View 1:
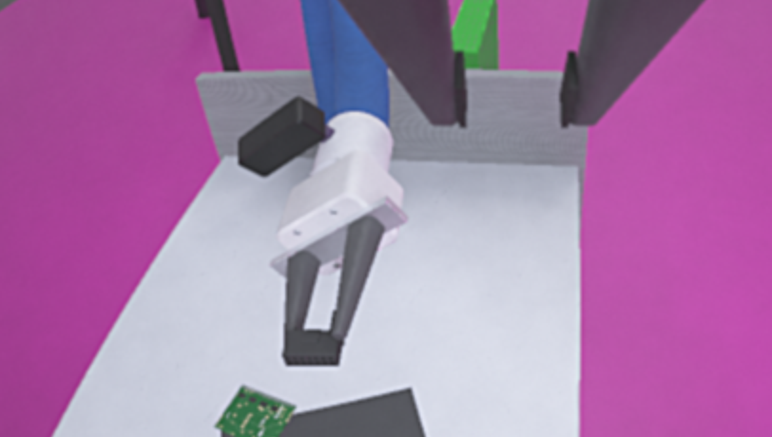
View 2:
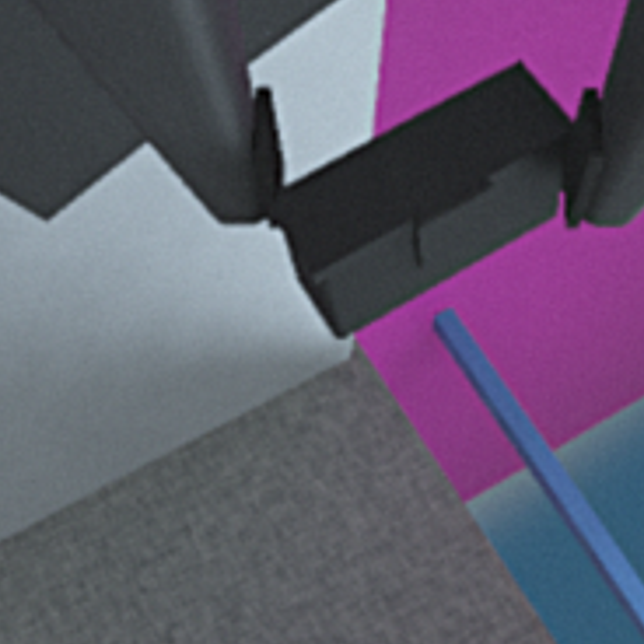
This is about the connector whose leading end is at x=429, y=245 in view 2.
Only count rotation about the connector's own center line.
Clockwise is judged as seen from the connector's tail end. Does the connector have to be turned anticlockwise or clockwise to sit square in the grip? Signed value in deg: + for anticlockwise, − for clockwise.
-31
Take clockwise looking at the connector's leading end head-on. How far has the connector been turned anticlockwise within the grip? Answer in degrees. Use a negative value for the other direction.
-31
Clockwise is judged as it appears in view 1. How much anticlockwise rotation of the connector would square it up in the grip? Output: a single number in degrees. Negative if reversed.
31
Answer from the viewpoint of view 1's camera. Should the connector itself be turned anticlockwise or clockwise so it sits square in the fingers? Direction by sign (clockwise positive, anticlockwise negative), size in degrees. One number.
-31
